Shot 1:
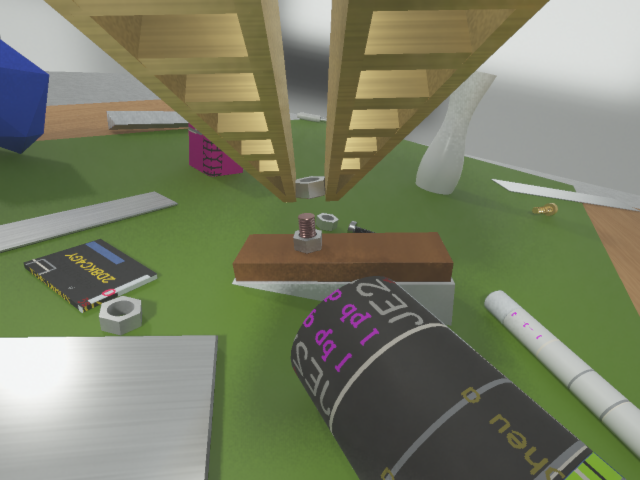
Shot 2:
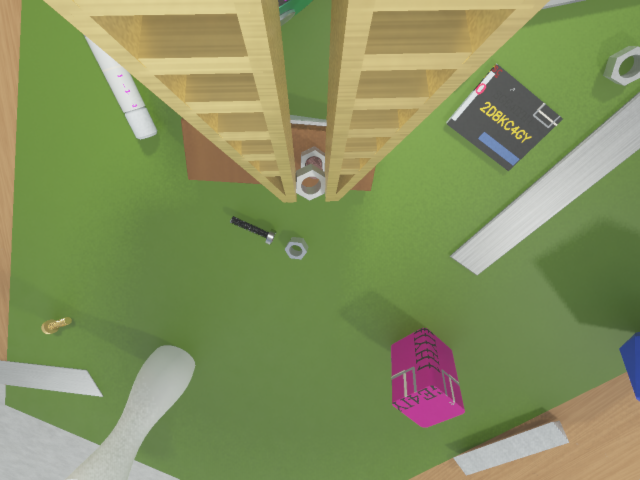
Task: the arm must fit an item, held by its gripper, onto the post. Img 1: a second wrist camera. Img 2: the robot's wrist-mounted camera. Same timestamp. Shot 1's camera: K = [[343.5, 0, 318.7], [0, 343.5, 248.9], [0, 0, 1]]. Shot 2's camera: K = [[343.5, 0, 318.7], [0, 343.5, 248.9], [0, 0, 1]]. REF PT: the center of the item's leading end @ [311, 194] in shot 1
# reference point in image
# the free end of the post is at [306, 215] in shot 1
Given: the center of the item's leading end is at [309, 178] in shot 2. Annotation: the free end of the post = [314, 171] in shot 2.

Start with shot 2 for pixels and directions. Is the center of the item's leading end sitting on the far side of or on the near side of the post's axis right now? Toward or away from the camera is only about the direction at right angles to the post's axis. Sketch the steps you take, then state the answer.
Shot 2: leading end at [309, 178], post at [314, 171]
Shot 1: leading end at [311, 194], post at [306, 215]
Let g be the gap along the axis, d the offset away from shot 2's camera, and s the offset to the right in shot 2
s ≈ -2.2 mm
In shot 2 it looks 1.9 mm out along the axis: 0.37 g + 0.93 d + 0.02 s = 1.9
In shot 1 it looks 6.9 mm out along the axis: 0.92 g + 0.38 d - 0.03 s = 6.9
Solving: g = 7.9 mm, d = -1.0 mm
So: Near side
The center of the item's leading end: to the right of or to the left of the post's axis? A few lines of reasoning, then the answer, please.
Leading end at [309, 178], post at [314, 171]
Gap along the axis ≈ 7.8 mm
Pushed straight on, it lands at [308, 169]
Its miss has a component of 6.2 px left
Scale that way ≈ 2.79 px/mm
Offset = 6.2 / 2.79 = 2.2 mm
So: Left
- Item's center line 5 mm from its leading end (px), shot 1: [309, 180]
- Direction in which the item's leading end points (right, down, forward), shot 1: [0.12, 0.91, 0.39]
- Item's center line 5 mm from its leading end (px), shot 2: [311, 185]
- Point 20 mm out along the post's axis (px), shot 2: [318, 195]
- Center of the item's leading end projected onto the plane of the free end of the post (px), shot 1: [312, 216]
